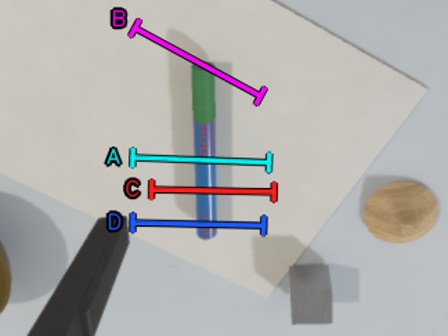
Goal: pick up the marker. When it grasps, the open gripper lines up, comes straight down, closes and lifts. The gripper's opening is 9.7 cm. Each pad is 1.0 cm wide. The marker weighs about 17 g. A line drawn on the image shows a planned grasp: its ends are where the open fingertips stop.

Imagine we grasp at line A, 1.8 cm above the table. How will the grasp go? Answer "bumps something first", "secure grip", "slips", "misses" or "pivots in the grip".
misses
